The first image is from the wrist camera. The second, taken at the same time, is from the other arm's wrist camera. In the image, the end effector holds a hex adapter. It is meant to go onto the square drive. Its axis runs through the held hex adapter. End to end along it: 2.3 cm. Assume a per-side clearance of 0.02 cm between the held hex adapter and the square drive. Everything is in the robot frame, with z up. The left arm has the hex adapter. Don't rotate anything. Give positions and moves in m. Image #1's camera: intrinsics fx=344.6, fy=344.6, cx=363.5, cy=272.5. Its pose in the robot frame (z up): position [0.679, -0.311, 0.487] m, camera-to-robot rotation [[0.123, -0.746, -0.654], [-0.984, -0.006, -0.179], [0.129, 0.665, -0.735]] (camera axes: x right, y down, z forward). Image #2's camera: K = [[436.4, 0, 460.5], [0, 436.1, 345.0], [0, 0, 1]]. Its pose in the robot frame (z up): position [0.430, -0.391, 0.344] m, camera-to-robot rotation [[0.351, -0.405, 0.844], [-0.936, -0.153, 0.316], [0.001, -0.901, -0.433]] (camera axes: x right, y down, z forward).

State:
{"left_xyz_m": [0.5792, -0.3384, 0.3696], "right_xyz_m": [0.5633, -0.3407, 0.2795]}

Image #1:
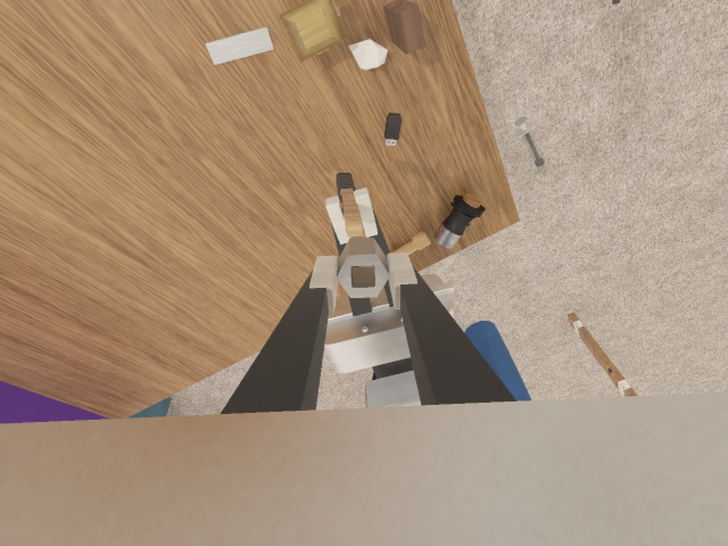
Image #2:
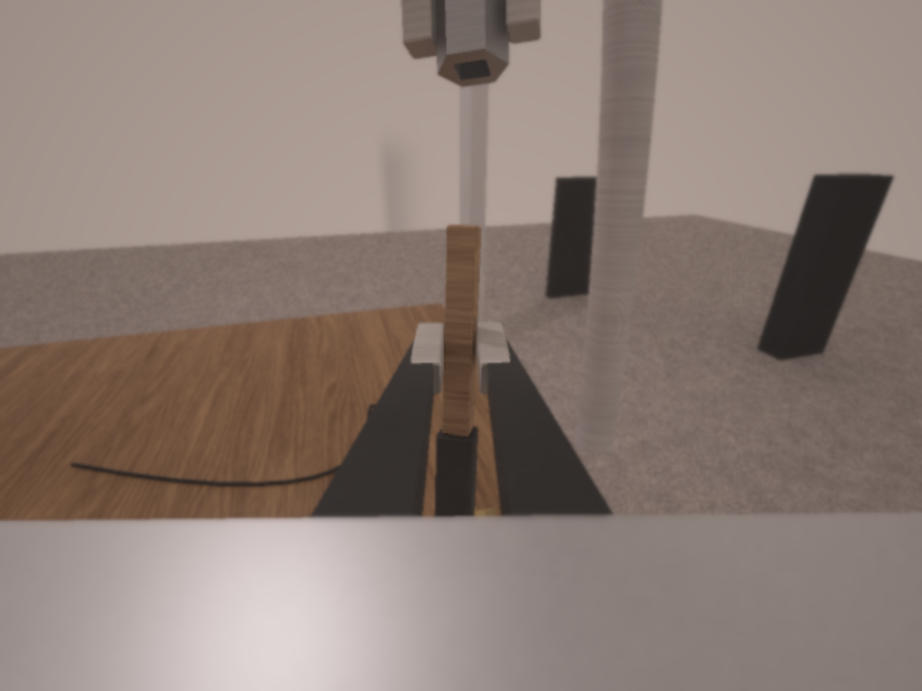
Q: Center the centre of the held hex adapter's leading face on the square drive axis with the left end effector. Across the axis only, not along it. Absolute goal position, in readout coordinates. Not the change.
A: [0.5747, -0.3392, 0.3706]
